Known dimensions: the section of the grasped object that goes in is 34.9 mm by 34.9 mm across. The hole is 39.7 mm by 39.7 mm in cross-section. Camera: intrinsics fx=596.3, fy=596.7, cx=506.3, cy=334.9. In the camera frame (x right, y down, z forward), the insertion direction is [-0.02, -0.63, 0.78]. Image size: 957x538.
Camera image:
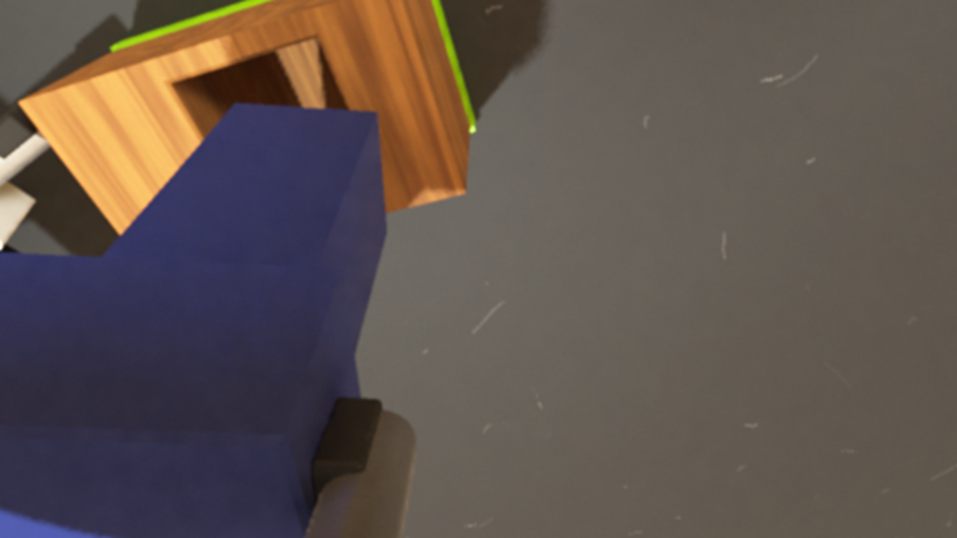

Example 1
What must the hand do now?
Tilt the grasped object's back end 3° toward the top of the picture, pivoting on its tip. Twist it 18° anticlockwise, as seen from its back end. Shift the grasped object 9 mm to the left and 8 mm toward the top of the picture. Then slide it straight in.
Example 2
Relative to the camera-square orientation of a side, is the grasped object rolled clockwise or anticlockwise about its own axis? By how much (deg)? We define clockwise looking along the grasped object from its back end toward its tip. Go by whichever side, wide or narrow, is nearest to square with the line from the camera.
anticlockwise, 30°
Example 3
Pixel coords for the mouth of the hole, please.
(280, 139)
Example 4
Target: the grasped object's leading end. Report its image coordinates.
(317, 172)
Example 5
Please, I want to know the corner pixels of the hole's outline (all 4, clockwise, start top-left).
(168, 84), (316, 38), (380, 189), (251, 223)
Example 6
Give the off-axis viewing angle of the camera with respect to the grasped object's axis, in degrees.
31°
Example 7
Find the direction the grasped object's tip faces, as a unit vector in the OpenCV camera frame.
[-0.01, -0.67, 0.74]
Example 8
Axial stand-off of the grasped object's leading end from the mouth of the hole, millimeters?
3 mm
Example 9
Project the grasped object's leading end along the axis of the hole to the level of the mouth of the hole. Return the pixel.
(319, 168)
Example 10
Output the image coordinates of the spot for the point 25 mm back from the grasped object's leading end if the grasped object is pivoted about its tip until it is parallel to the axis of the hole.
(292, 217)
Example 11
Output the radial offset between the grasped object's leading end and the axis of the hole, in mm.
12 mm
